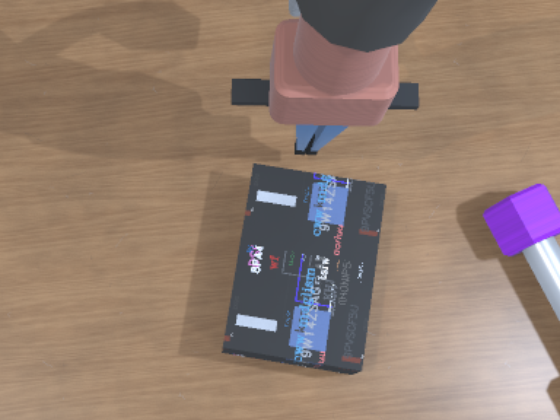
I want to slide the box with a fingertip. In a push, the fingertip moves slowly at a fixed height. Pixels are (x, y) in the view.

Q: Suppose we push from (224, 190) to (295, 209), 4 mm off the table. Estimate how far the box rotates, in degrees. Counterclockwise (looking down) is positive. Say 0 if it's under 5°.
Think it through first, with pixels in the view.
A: In the view, it goes mostly right.
The center of mass is at (303, 269). Projected to the push's height, it's at (300, 273).
The push's line passes above the center of mass.
Pushing right, above the center of mass, turns it clockwise.
Answer: -25
